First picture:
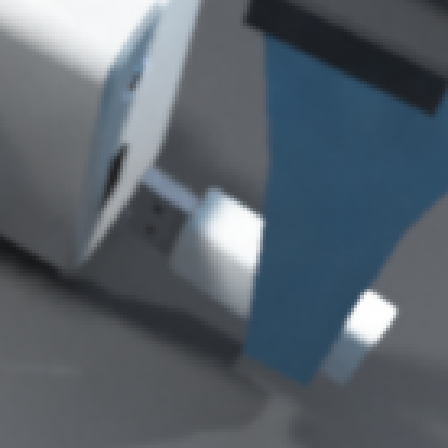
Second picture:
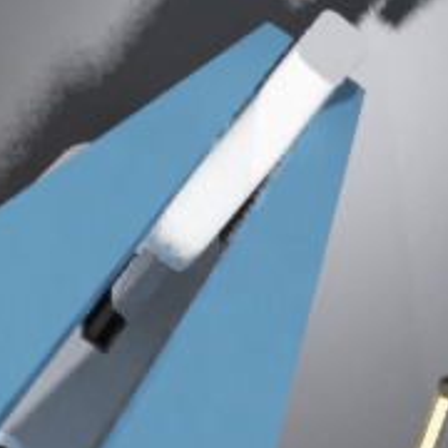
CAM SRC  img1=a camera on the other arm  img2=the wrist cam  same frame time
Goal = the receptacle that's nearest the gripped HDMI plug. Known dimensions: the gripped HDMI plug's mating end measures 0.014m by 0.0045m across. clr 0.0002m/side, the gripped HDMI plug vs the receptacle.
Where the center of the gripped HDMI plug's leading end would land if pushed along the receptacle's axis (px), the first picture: (111, 177)
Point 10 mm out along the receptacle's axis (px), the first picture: (173, 209)
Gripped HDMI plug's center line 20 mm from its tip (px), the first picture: (252, 270)
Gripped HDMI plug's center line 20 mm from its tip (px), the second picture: (238, 157)

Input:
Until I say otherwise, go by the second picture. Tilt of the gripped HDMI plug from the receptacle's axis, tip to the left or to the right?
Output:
Left

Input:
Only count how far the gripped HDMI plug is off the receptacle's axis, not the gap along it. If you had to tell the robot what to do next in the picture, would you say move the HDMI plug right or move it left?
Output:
I'd say move it left.

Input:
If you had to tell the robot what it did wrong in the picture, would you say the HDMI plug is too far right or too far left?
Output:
I'd say it's too far right.
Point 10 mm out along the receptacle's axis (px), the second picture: (163, 236)
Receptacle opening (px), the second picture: (120, 295)
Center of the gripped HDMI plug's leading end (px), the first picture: (138, 192)
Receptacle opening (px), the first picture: (114, 175)

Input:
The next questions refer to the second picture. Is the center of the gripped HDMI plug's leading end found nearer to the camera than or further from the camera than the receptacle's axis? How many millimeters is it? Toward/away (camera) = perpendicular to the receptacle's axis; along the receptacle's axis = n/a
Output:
0.4 mm nearer

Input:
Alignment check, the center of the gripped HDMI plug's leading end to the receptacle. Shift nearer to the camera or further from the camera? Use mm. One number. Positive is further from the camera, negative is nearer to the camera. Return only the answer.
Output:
+0.4
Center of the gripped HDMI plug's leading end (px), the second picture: (141, 274)
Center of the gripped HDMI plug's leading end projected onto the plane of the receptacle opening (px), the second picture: (122, 300)

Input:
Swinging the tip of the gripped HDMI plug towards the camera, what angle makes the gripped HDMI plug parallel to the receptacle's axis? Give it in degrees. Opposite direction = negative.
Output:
-3.2

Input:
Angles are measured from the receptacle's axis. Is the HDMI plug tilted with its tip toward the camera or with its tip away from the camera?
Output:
It's tilted 3.2° with its tip toward the camera.
